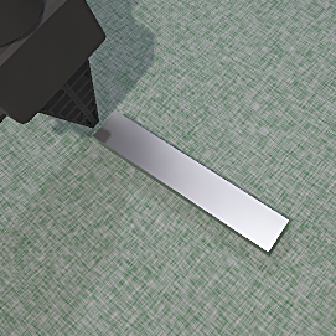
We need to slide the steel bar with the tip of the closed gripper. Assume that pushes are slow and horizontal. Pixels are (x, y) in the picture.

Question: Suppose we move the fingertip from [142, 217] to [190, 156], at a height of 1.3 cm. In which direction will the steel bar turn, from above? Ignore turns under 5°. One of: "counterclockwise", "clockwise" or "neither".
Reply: clockwise
